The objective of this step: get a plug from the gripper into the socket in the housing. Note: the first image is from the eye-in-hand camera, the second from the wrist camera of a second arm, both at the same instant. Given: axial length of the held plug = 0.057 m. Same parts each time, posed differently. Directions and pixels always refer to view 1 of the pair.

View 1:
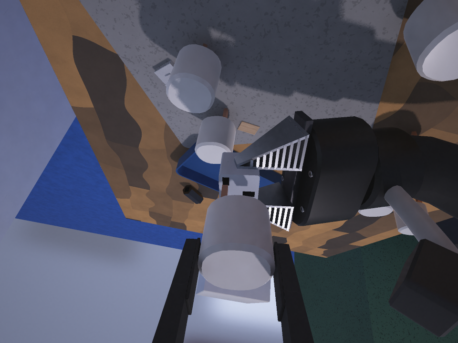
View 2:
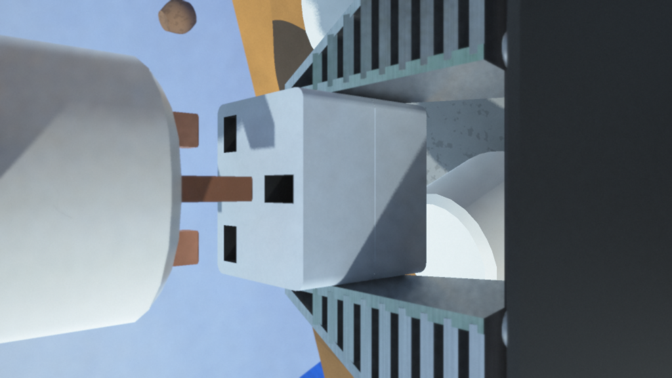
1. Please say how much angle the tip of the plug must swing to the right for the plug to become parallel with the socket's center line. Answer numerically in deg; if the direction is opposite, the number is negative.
0

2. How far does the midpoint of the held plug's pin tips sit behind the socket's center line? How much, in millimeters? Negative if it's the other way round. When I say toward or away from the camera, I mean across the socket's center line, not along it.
0.0

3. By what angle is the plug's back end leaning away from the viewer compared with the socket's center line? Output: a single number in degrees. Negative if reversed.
0

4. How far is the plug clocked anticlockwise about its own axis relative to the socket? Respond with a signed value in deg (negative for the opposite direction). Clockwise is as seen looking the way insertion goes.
0
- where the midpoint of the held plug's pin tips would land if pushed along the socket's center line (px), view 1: [238, 193]

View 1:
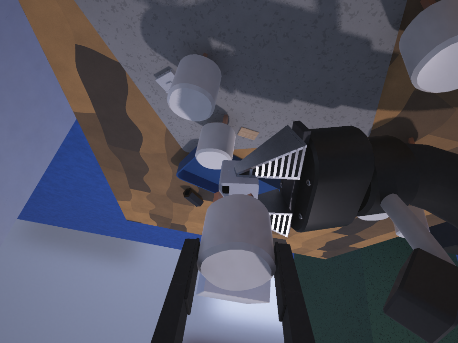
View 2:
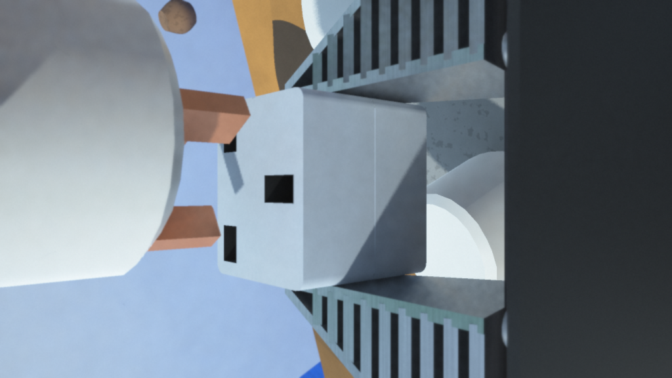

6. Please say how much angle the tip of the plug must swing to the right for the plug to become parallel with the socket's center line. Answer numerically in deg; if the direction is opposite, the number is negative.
0

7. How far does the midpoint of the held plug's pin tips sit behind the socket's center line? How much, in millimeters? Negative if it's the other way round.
-7.6

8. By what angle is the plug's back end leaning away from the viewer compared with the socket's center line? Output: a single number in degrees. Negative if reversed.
0

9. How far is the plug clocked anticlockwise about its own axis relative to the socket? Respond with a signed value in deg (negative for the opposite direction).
+31
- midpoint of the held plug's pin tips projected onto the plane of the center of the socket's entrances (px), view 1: [238, 193]

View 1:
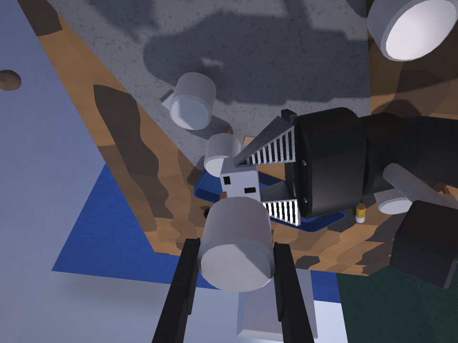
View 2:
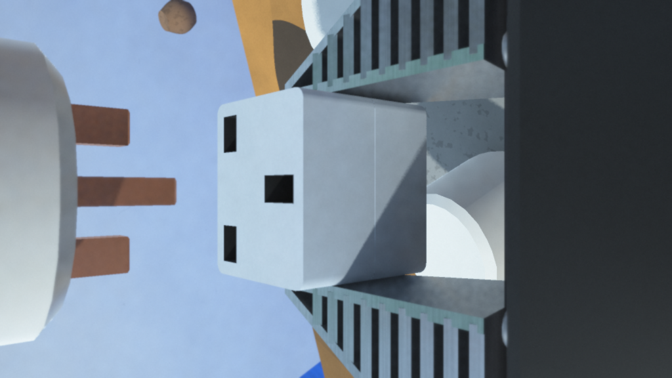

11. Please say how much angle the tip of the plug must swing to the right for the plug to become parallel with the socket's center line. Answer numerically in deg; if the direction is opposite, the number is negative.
0

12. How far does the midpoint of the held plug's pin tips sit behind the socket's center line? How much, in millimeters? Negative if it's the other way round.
+0.4

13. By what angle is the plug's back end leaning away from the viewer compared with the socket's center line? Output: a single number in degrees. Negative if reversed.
0

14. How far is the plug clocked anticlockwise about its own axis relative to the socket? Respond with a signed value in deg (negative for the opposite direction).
0
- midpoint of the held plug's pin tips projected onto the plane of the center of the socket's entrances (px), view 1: [240, 191]

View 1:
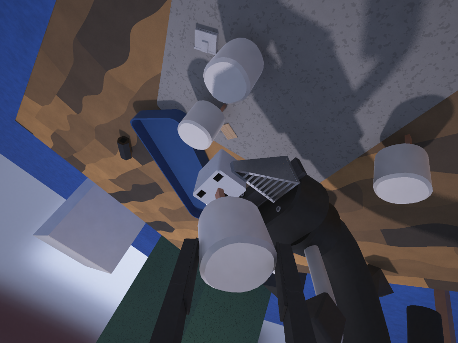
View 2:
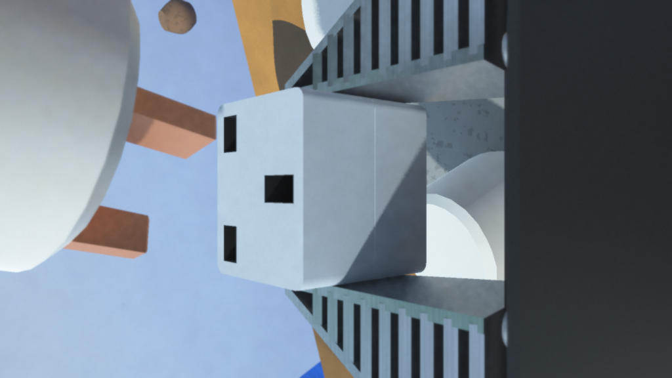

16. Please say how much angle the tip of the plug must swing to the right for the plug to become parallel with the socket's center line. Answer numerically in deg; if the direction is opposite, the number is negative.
+10

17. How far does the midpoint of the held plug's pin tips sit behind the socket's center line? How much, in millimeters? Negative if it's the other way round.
-1.6

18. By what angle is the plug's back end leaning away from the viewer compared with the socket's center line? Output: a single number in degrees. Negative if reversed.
-9

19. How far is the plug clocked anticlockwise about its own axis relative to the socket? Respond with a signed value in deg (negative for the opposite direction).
+19
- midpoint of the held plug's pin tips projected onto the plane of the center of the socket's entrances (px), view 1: [227, 191]

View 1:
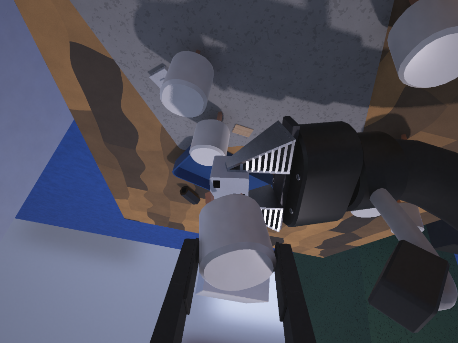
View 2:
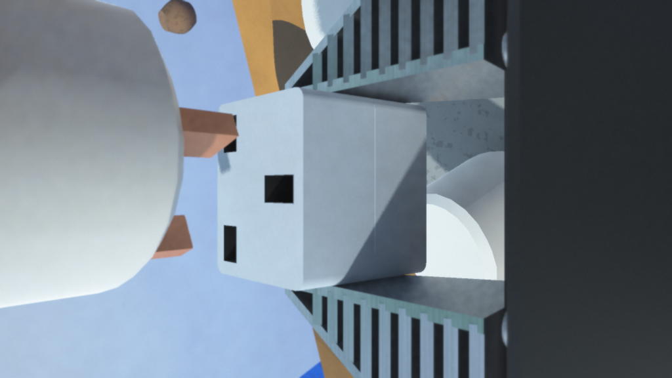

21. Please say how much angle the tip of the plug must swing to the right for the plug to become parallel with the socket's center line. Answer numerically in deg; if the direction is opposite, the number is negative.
+9

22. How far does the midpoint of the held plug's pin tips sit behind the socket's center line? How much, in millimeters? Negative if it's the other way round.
-5.6

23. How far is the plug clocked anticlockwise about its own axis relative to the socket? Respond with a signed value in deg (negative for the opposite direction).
+24
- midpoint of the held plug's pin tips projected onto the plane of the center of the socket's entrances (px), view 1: [229, 190]
